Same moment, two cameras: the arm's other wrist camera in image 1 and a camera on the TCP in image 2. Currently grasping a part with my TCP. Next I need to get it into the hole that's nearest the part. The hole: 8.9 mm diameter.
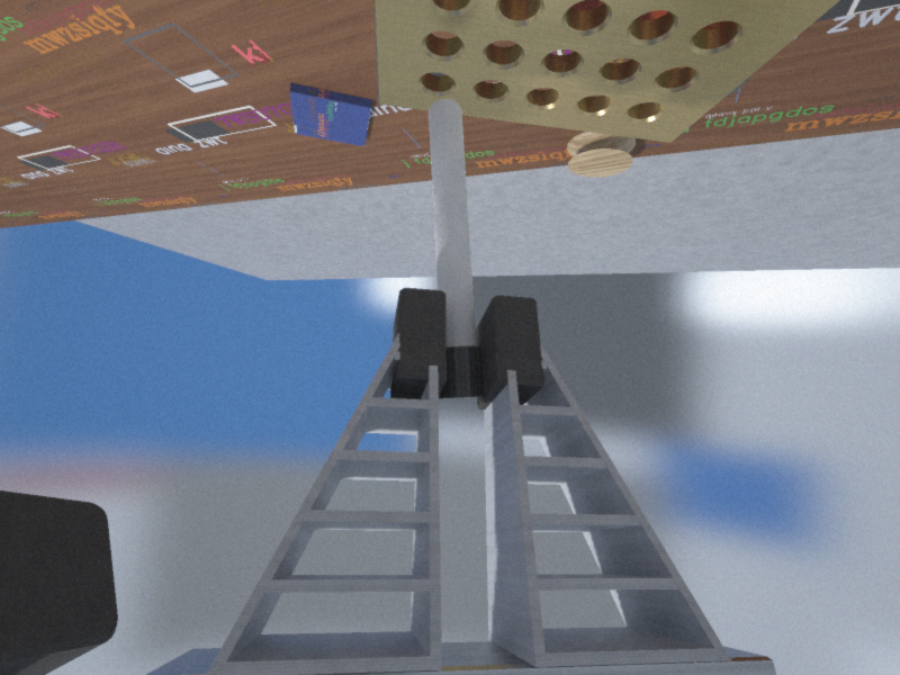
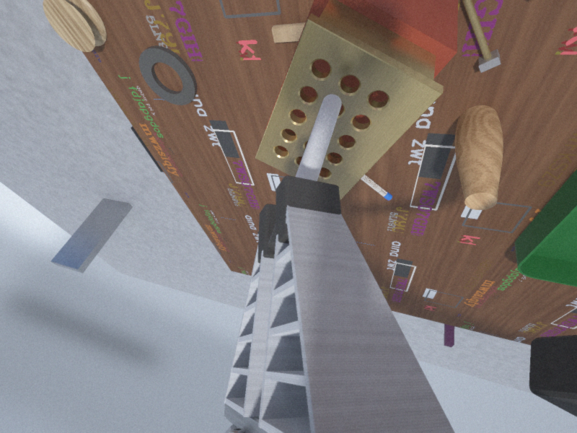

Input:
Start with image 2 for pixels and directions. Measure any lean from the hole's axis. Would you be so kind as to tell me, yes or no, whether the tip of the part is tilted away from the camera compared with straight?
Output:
No
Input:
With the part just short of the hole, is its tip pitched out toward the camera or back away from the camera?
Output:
Out toward the camera
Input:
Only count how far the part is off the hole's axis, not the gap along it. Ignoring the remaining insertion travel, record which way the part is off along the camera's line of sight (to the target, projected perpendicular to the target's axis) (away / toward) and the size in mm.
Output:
Away, 1 mm
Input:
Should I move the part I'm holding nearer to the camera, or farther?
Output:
I should move it nearer.
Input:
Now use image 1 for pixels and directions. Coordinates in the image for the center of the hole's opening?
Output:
[442, 46]
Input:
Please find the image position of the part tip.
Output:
[444, 108]
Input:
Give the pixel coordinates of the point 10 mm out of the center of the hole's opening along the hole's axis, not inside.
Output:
[439, 85]
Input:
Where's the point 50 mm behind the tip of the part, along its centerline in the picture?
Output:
[456, 303]
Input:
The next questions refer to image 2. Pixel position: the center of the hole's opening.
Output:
[349, 85]
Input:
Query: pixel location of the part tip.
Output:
[332, 101]
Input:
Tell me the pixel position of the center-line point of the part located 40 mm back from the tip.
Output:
[308, 173]
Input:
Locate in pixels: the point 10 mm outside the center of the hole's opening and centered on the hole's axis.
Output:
[344, 98]
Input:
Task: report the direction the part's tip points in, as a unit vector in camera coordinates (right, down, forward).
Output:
[0.31, -0.85, 0.42]
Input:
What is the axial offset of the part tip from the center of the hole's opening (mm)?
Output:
13 mm
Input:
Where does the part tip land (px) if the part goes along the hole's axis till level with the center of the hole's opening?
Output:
[339, 84]
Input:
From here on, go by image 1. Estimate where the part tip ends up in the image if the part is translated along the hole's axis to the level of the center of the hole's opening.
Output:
[448, 59]
